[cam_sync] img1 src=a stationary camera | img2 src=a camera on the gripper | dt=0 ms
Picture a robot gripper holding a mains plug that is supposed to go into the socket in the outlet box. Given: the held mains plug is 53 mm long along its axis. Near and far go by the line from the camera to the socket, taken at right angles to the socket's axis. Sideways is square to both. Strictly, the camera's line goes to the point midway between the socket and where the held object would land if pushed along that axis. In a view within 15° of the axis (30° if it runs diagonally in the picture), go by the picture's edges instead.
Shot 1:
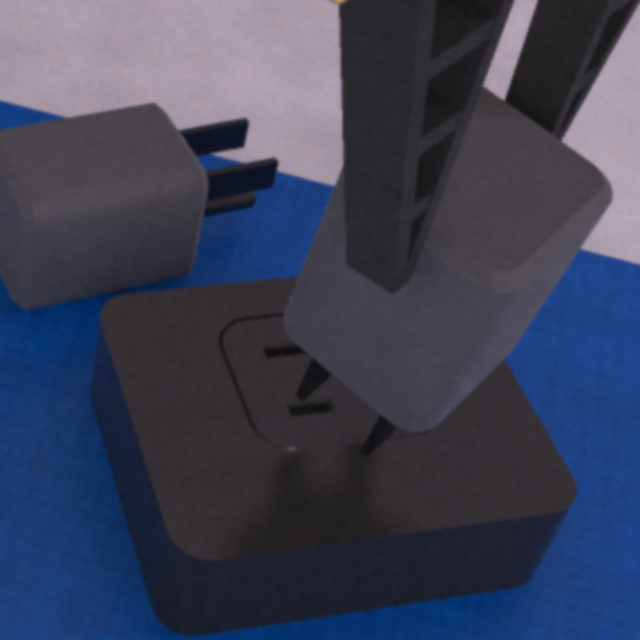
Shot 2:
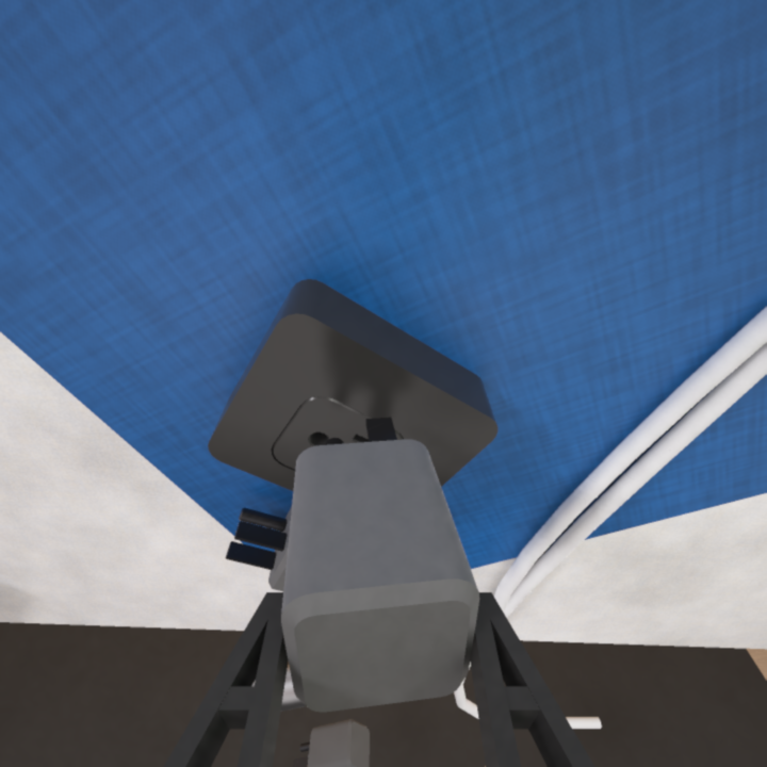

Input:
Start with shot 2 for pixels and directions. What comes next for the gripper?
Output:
Swing the mains plug's back end 5 degrees to the left and 9 degrees further from the camera, pivoting on its tip. Roll it 33 degrees clockwise, as seen from its back end. Move the mains plug 5.3 mm to the left and 10.5 mm further from the camera. Then push it straight in.
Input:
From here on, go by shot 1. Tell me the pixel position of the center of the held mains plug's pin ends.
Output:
(364, 395)
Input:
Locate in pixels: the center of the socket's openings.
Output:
(327, 374)
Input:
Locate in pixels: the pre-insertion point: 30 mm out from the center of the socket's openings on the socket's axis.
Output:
(368, 237)
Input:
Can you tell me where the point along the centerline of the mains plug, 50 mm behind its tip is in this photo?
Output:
(474, 188)
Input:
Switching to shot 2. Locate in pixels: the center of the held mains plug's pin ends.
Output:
(358, 442)
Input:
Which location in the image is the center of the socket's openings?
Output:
(337, 448)
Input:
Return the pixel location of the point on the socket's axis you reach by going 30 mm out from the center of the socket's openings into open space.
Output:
(326, 544)
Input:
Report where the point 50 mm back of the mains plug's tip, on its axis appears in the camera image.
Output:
(381, 637)
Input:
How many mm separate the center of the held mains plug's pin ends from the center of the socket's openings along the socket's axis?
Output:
7.9 mm
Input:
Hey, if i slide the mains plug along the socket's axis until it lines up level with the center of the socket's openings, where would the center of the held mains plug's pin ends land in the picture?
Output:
(359, 422)
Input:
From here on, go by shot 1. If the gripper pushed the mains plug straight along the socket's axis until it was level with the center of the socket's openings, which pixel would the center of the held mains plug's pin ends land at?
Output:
(352, 429)
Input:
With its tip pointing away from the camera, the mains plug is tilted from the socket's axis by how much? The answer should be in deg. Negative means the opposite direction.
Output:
+9
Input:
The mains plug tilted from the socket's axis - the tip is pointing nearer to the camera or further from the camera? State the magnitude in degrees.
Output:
Further, 9 degrees
